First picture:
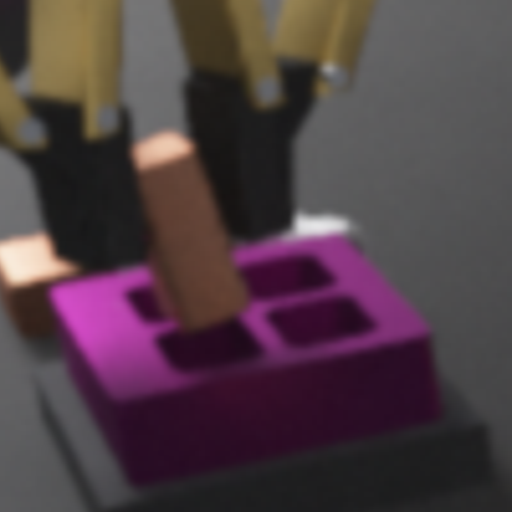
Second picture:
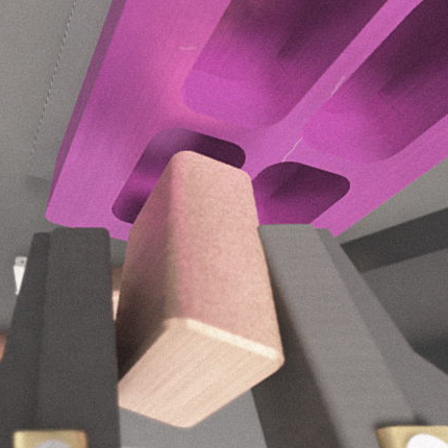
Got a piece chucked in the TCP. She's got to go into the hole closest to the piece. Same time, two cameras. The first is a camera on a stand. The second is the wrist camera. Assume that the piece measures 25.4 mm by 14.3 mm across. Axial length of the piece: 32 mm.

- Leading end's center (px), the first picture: (207, 311)
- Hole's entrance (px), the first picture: (208, 344)
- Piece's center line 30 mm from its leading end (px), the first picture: (153, 164)
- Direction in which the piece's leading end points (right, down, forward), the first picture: [0.29, 0.88, 0.36]
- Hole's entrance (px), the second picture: (172, 187)
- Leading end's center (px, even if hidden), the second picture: (184, 207)
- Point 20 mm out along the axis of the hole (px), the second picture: (180, 278)
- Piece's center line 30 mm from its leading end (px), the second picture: (181, 366)
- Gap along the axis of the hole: 6 mm
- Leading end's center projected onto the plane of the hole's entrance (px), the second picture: (181, 184)
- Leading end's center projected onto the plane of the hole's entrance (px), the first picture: (213, 341)
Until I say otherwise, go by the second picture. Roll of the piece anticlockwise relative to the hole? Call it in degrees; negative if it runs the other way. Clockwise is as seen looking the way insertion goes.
1
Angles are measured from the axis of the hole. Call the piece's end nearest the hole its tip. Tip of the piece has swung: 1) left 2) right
2
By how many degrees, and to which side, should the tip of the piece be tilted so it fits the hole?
5° to the left
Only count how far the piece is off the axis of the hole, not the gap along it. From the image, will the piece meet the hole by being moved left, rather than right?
Yes
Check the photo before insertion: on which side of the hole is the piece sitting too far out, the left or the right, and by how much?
The right, 2 mm
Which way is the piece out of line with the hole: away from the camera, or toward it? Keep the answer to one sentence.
It is out of line toward the camera.
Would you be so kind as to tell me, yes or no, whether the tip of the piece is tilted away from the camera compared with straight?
Yes
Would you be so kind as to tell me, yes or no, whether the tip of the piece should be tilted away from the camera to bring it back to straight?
No
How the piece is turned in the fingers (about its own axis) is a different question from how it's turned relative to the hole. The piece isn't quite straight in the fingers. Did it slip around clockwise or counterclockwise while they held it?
It slipped around clockwise, 18 degrees.
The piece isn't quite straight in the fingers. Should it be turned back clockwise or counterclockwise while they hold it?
It should be turned back counterclockwise, 18 degrees.
